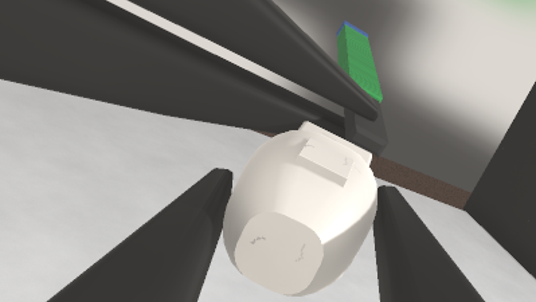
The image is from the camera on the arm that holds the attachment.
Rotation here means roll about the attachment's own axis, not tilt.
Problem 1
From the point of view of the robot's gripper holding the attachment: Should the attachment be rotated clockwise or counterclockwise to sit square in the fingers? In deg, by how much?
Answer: Counterclockwise, 18°

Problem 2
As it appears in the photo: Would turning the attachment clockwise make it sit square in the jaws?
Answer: No

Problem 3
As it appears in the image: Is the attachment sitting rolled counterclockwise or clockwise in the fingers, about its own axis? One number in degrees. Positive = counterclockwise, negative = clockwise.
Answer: -18
